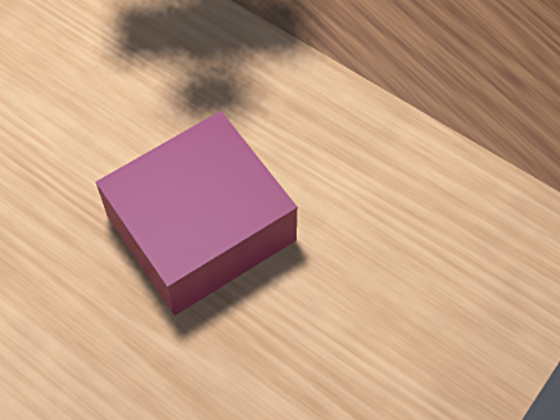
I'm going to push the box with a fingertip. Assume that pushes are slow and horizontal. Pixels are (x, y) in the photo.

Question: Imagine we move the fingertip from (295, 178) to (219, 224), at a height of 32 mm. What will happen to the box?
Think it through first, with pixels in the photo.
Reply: In the photo, it goes mostly left.
The center of mass is at (198, 211).
The push's line passes below the center of mass.
Pushing left, below the center of mass, turns it clockwise.
Answer: It slides, and turns clockwise by about 20° (seen from above).
